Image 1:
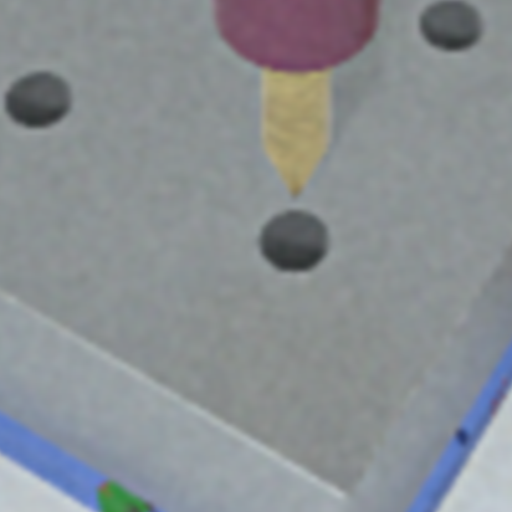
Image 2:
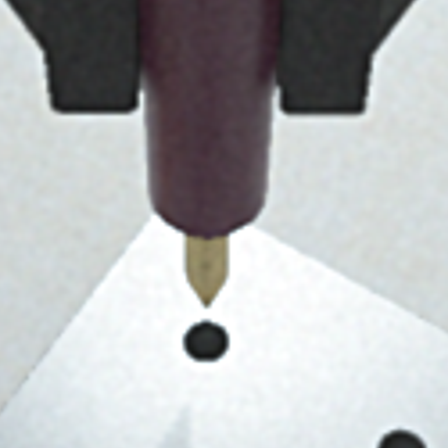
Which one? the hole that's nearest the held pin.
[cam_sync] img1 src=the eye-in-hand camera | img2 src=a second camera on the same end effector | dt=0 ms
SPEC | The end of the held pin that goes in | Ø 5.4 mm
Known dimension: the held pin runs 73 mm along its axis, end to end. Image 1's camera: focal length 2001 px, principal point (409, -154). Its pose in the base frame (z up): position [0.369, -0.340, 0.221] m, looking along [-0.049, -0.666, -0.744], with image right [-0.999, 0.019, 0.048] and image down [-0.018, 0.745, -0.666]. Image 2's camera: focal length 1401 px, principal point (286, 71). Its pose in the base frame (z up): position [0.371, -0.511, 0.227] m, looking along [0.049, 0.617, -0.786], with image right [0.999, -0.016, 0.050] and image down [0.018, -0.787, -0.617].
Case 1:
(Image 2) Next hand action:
It's lined up and straight, so slide it straight in.
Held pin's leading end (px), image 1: (295, 192)
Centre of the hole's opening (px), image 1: (294, 241)
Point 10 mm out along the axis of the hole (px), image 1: (295, 178)
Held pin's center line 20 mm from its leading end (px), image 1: (296, 50)
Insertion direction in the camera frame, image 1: [-0.05, 0.67, 0.74]
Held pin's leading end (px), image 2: (206, 307)
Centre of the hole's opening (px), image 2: (206, 341)
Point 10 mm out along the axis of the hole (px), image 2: (206, 302)
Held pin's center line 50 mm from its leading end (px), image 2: (209, 41)
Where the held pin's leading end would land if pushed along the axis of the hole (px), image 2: (206, 339)
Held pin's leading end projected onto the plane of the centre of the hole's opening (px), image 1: (294, 243)
